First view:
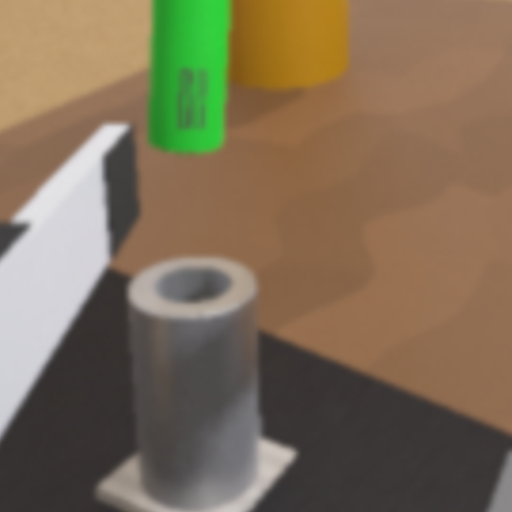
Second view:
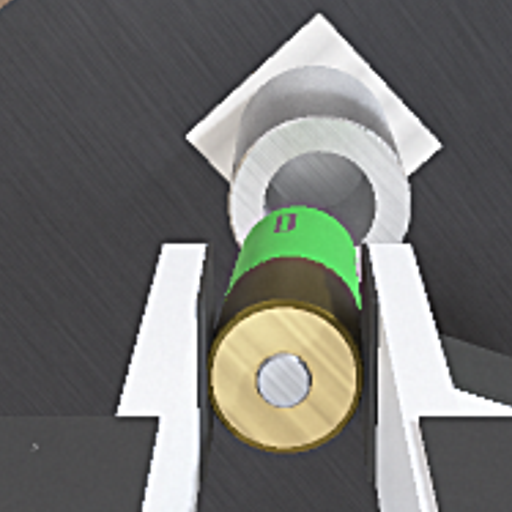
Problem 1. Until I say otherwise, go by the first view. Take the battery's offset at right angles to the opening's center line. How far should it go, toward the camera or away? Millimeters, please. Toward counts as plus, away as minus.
+3.2 mm
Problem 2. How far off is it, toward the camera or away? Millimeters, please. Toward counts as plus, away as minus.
-3.2 mm
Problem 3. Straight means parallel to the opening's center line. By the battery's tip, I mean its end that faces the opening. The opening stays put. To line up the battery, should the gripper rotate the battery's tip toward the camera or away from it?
Rotate the tip 2.6° away from the camera.
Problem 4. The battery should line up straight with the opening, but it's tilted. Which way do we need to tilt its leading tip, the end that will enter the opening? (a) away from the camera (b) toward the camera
a
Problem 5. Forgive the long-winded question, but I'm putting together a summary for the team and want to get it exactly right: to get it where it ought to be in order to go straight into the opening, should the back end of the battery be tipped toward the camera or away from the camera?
Toward
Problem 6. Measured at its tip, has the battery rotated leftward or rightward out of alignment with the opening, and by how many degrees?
Leftward, 4.3°
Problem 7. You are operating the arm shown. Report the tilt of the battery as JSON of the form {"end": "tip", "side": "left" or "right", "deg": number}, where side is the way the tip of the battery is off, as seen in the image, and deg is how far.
{"end": "tip", "side": "left", "deg": 4.3}
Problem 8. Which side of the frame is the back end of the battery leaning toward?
Right
